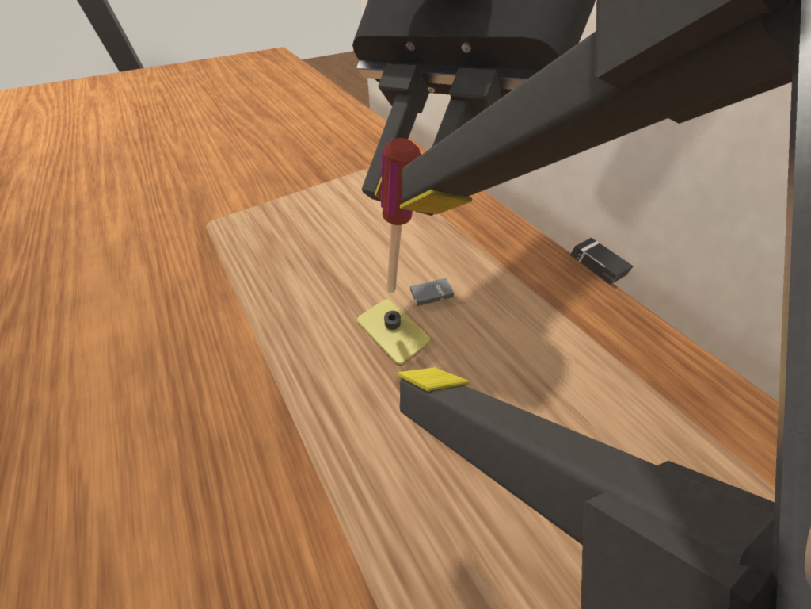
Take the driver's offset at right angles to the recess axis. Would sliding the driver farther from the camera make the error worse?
No
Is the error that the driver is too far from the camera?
No
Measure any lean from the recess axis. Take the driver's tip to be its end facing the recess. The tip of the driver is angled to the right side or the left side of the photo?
It is angled to the left side.
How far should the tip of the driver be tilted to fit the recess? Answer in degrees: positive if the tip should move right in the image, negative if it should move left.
+5°
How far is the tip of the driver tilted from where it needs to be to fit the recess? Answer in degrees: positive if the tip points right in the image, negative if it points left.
-5°
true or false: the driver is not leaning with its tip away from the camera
false
